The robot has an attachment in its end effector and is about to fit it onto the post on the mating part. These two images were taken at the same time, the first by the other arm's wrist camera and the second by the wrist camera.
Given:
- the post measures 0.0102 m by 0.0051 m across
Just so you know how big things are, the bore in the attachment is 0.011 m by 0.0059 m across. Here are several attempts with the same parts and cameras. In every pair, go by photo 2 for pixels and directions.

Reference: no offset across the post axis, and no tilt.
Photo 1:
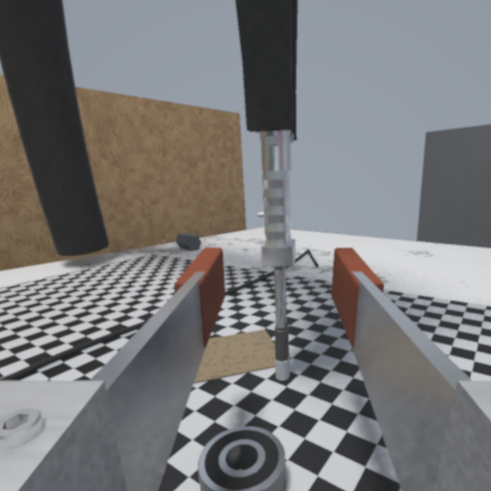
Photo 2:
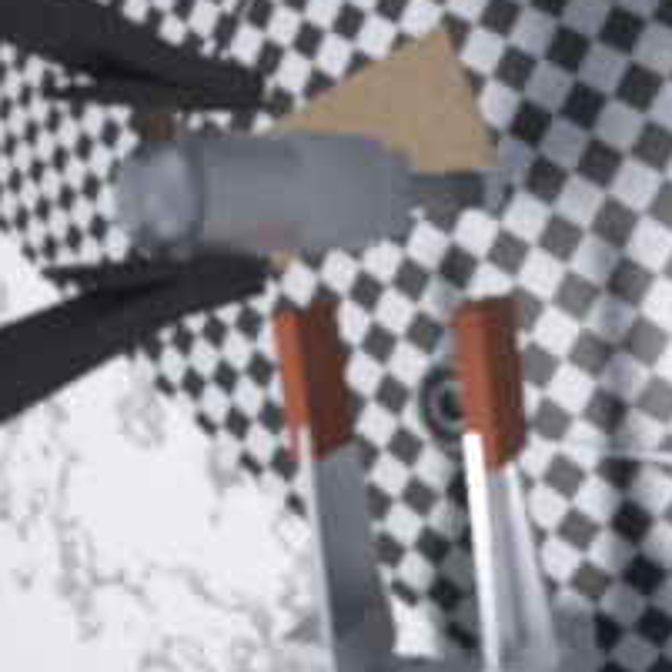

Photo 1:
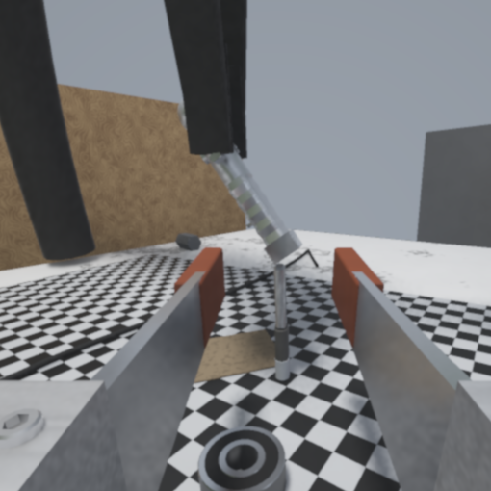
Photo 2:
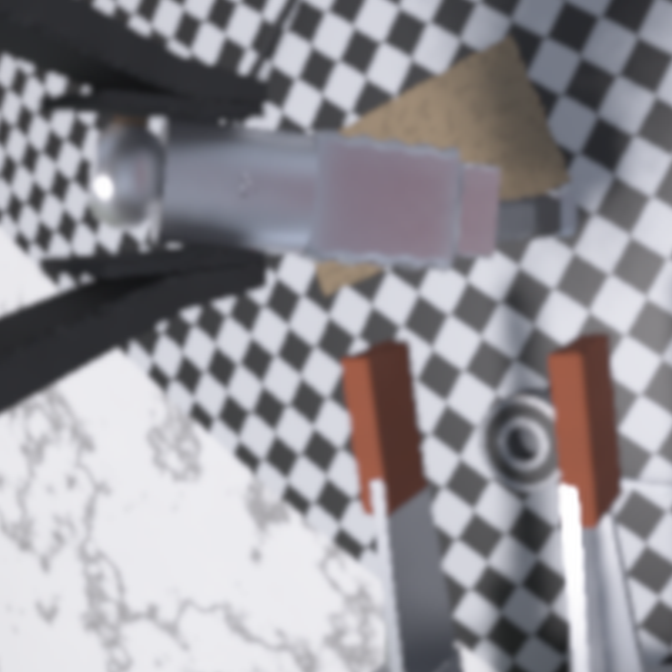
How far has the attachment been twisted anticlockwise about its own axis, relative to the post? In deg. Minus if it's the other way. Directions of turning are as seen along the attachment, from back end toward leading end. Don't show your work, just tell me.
0
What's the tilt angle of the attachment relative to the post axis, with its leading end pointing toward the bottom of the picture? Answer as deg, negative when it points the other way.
9
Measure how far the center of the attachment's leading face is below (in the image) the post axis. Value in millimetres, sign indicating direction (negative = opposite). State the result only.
-2
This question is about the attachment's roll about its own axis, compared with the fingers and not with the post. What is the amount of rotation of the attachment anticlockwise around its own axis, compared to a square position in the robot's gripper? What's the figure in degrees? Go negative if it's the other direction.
2
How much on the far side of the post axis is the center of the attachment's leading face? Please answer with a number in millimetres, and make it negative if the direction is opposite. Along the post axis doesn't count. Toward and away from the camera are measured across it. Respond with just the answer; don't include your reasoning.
-5

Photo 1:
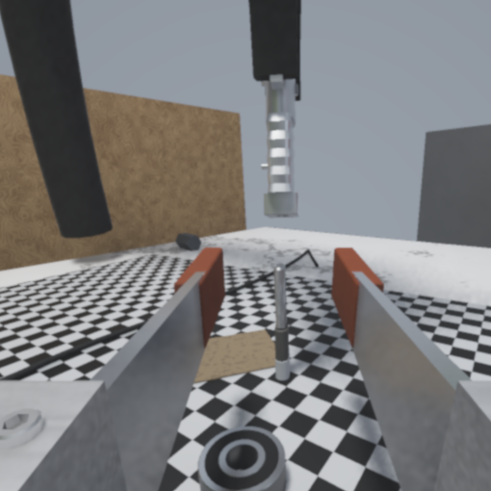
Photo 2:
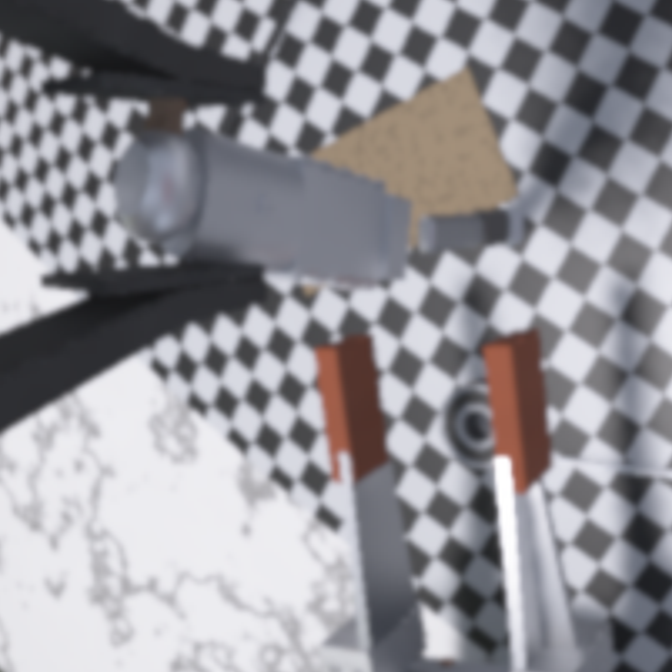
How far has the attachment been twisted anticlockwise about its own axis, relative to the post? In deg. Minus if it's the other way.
0
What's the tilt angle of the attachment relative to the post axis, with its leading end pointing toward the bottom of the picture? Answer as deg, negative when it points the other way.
10
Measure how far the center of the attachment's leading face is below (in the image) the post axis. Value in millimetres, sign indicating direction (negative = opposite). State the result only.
0
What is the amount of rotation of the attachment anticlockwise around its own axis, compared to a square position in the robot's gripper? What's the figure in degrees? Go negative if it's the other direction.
0
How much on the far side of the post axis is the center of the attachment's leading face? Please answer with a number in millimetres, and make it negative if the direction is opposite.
-2

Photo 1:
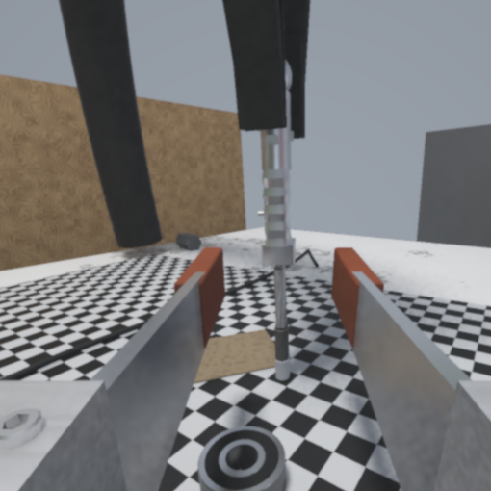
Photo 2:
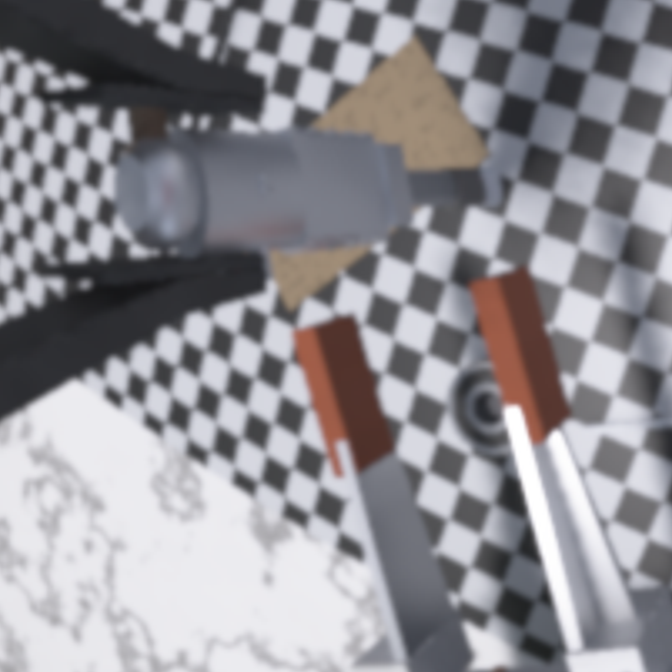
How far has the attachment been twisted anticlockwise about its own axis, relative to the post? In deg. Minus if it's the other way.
0
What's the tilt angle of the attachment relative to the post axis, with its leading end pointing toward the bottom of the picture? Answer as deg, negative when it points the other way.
0
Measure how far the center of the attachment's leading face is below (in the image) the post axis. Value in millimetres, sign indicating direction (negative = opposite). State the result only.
0
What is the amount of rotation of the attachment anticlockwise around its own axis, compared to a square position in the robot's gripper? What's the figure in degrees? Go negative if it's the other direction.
11
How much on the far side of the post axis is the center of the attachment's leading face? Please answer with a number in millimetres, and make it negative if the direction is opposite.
0
